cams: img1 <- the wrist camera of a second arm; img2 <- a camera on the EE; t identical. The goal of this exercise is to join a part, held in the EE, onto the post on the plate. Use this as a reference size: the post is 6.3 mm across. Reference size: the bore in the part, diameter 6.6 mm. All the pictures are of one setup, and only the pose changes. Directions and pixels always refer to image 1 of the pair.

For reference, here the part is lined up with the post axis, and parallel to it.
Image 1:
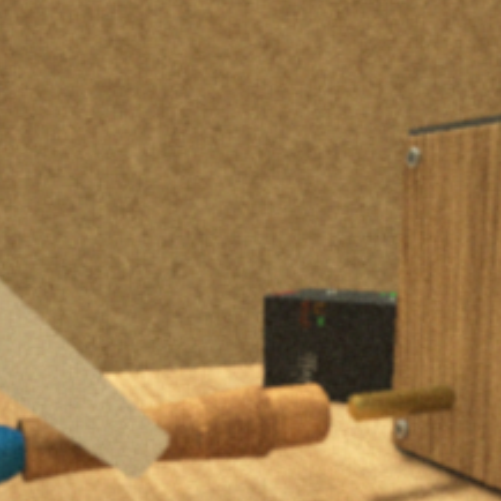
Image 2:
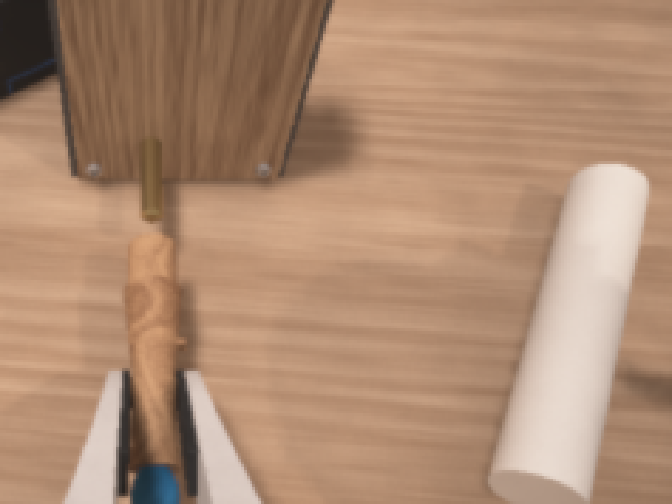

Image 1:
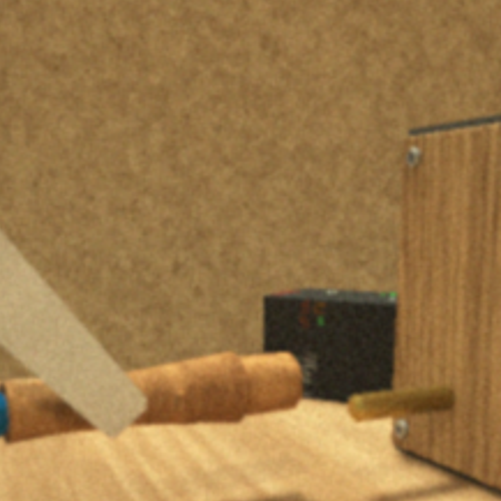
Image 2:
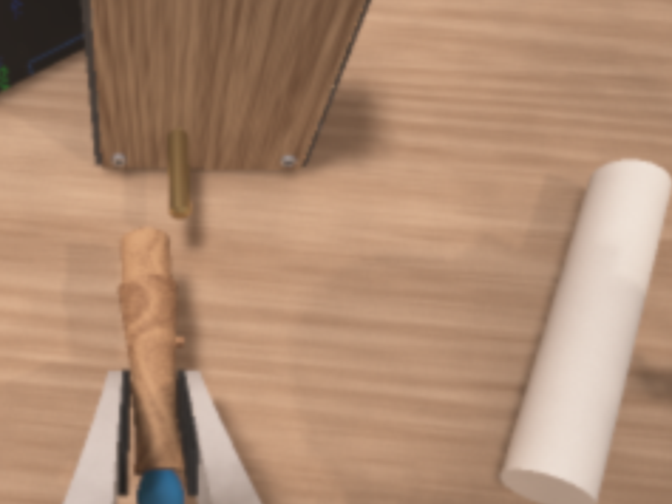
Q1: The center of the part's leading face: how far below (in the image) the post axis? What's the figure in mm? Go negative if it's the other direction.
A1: -8
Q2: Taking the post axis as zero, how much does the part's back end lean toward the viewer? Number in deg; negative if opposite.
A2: 3
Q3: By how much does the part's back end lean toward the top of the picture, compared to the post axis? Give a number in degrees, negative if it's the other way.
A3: -1
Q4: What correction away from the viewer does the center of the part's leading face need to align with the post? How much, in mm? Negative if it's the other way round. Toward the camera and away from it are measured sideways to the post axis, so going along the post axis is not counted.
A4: -8
